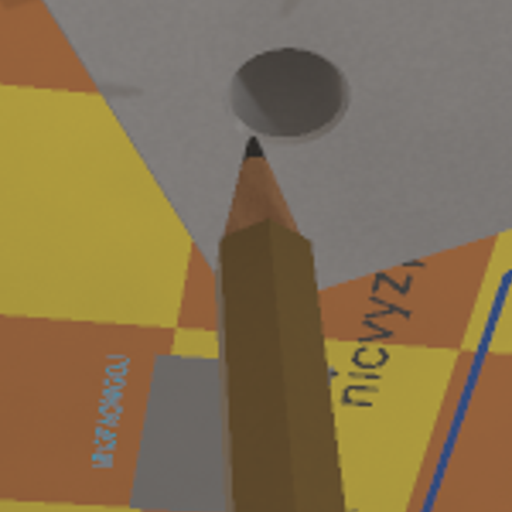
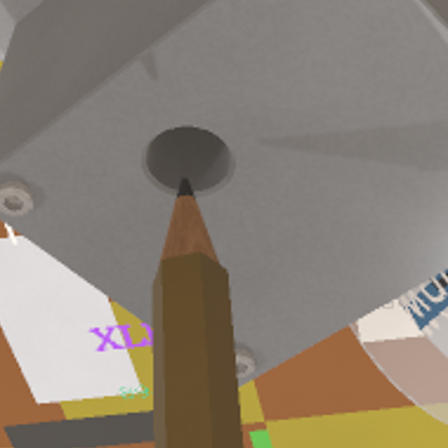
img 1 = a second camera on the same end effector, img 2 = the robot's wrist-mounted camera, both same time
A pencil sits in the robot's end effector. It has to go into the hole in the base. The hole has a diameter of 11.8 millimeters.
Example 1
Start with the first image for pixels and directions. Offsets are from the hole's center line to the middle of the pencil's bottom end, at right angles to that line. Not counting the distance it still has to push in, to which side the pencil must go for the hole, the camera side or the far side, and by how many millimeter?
To the far side, 1 mm.
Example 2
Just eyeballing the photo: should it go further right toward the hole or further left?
It should go further right.
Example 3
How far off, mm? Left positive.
3 mm
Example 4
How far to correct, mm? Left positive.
-3 mm
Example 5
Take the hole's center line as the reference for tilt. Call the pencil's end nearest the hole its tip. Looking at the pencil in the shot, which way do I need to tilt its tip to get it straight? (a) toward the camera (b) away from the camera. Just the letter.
a
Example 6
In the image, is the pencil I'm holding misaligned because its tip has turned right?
No
